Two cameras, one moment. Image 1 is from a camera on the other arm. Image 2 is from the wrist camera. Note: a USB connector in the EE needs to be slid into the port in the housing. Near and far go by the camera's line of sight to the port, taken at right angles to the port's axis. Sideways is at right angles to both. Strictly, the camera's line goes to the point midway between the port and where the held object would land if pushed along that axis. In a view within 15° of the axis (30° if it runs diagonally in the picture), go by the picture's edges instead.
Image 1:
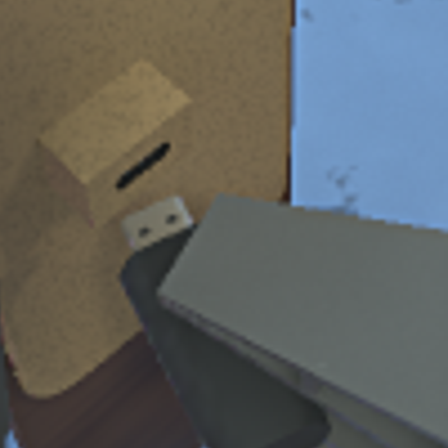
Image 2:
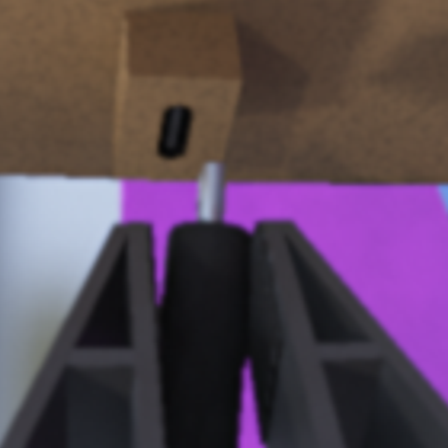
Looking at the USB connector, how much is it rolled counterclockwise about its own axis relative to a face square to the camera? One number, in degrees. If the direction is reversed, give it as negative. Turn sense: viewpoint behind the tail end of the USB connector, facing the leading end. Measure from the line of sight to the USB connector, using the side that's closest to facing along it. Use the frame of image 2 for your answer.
-4
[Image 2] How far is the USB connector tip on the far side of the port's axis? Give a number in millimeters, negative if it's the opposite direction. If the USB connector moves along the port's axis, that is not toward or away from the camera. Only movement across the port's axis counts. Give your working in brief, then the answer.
Image 2: leading end at [212, 173], port at [174, 133]
Image 1: leading end at [149, 211], port at [142, 166]
Let g be the gap along the axis, d the offset away from image 2's camera, and s the offset to the right in image 2
s ≈ 3.6 mm
In image 2 it looks 4.4 mm out along the axis: 0.78 g + 0.63 d - 0.01 s = 4.4
In image 1 it looks 3.5 mm across the axis (down is positive): 0.99 d + 0.16 s = 3.5
Solving: g = 3.3 mm, d = 3.0 mm
=> 3.0
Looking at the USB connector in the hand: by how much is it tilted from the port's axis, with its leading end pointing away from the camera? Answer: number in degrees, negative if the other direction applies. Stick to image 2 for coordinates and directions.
-17
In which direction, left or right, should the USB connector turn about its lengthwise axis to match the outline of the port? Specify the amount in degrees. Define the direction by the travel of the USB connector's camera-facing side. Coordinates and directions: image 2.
4° right
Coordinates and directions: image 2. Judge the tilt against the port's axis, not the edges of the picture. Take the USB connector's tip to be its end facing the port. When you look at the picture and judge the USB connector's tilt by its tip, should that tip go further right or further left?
The tip should go further left.
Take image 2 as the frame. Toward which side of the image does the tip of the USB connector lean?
Right
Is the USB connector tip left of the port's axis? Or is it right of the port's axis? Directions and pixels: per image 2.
right
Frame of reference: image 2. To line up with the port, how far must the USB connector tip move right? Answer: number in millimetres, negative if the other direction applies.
-3.6
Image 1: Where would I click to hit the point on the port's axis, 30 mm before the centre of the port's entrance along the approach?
[317, 323]
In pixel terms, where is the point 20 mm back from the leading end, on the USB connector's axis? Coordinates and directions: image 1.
[217, 336]
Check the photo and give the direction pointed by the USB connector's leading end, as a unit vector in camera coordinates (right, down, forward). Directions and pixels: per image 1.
[-0.40, -0.64, 0.66]
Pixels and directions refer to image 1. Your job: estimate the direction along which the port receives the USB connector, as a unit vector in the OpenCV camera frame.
[-0.68, -0.55, 0.49]
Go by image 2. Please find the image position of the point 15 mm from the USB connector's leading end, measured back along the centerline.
[202, 316]
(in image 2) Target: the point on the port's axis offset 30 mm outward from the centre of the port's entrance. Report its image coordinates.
[191, 400]
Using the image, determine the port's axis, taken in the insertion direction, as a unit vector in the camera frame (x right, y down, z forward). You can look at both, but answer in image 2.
[0.00, -0.70, 0.72]
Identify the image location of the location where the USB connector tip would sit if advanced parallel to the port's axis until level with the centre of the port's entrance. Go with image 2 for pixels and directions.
[210, 147]
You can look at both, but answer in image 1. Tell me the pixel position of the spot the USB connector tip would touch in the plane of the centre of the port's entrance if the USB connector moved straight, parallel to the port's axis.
[131, 194]
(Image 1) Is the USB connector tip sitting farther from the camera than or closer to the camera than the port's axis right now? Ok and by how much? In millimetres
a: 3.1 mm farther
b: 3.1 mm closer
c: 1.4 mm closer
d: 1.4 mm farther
a
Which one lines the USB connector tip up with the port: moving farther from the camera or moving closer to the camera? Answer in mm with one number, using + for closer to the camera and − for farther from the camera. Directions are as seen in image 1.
3.1
